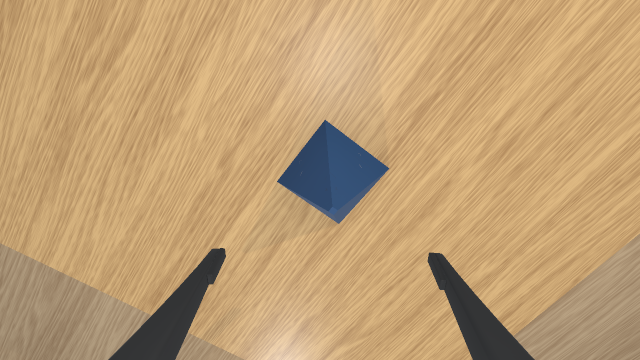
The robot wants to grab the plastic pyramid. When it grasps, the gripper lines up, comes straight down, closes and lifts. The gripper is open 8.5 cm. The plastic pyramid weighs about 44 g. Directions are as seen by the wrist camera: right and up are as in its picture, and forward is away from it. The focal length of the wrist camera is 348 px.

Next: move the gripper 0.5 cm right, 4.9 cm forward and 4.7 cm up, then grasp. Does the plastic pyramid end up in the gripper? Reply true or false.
false
